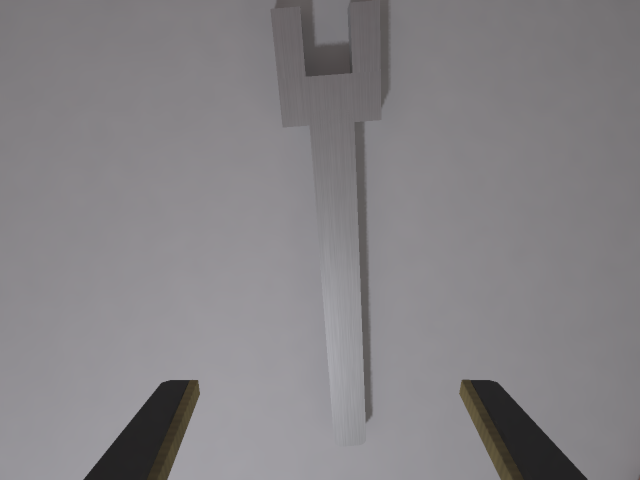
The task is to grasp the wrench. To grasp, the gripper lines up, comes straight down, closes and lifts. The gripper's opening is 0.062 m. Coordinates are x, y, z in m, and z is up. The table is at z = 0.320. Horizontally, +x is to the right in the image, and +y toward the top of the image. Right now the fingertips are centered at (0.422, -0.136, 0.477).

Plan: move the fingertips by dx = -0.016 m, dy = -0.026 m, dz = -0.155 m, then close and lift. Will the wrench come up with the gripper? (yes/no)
no
